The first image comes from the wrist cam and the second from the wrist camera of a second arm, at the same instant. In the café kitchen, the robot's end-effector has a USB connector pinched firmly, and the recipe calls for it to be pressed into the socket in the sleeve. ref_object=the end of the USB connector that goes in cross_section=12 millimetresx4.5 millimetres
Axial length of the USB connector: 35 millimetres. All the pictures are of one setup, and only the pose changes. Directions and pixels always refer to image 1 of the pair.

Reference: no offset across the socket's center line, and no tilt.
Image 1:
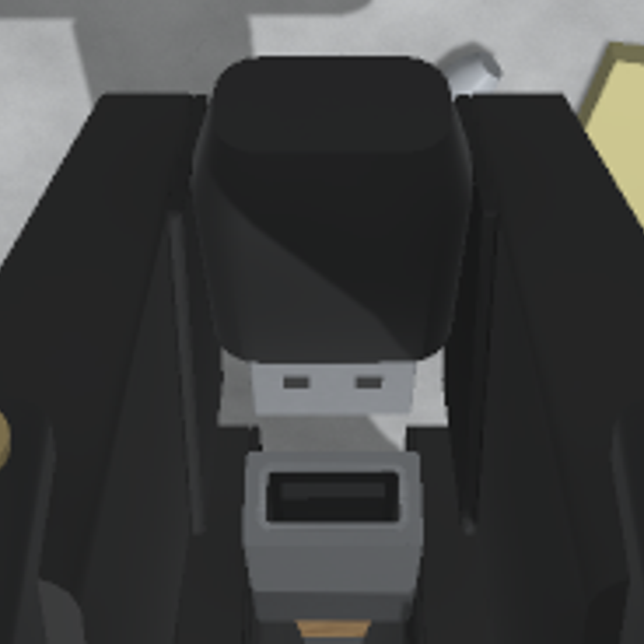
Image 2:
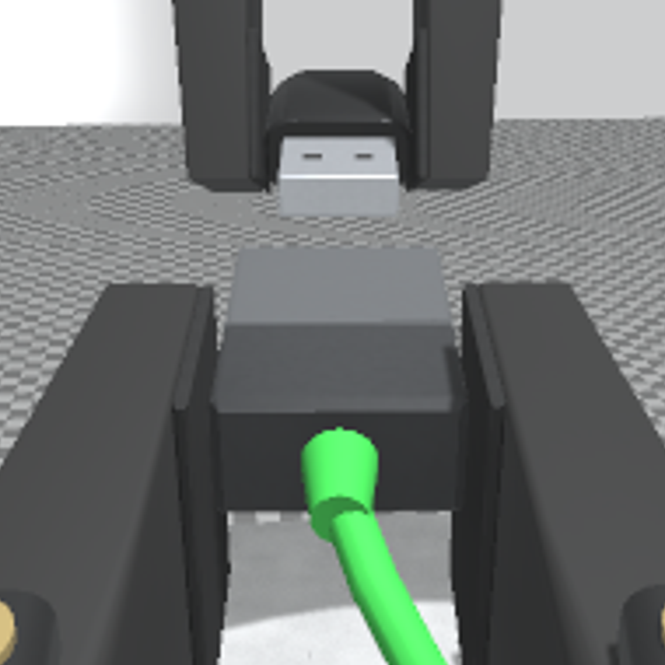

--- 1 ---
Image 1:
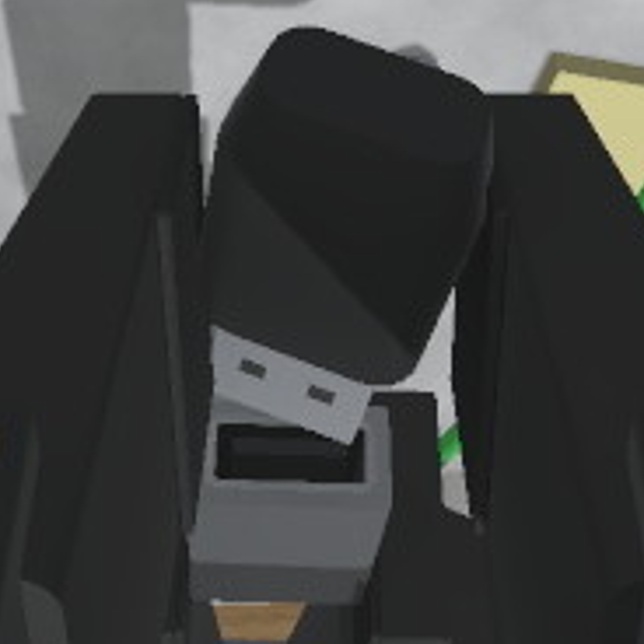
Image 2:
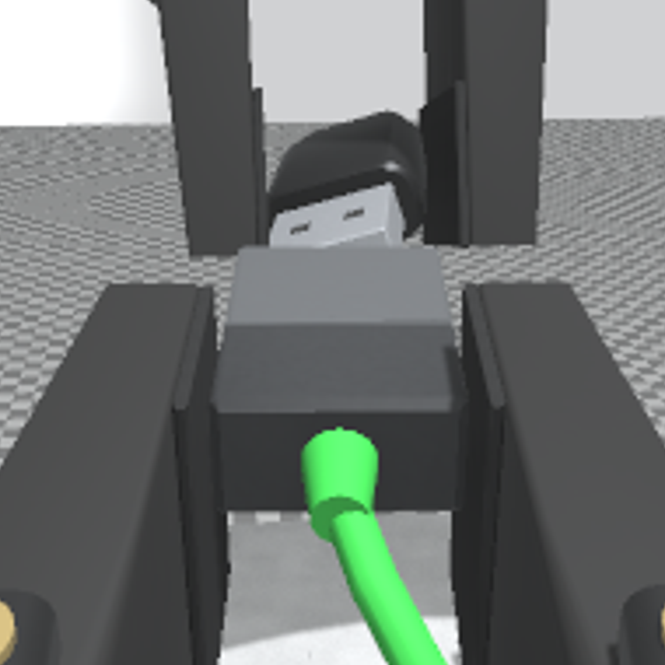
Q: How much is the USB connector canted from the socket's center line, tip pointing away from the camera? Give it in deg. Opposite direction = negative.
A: -2
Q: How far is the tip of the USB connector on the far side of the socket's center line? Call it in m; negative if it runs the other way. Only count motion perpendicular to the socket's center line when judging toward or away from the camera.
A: +0.001
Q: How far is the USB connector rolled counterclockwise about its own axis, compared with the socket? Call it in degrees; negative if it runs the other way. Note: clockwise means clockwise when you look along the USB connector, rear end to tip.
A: -18

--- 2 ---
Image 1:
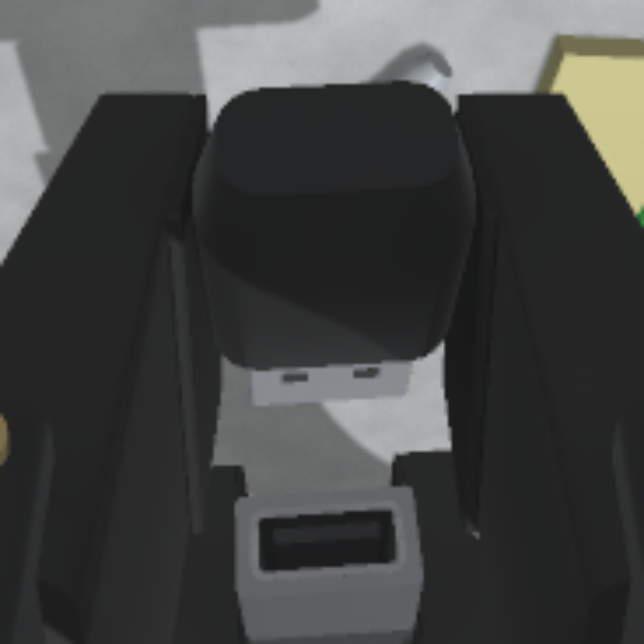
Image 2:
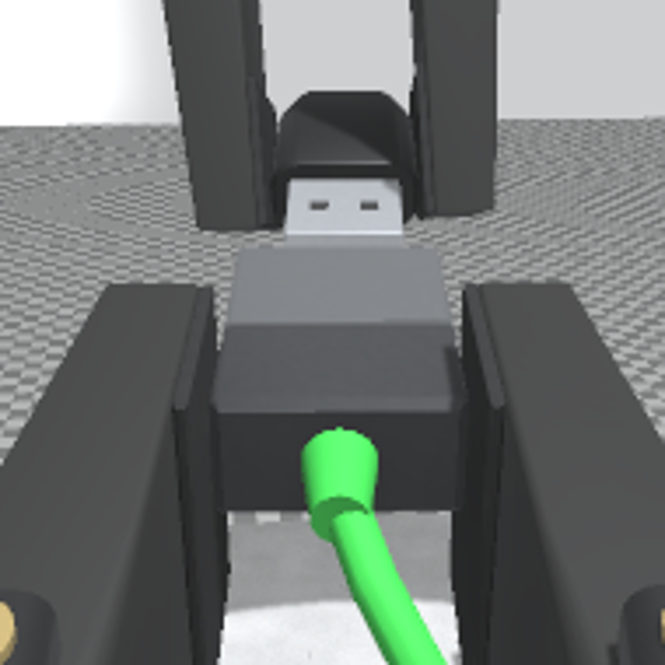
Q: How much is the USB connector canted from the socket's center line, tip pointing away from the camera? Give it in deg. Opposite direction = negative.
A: +5
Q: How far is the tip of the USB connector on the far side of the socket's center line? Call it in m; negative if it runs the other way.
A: +0.006
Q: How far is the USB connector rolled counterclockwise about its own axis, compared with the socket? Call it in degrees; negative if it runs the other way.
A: 0
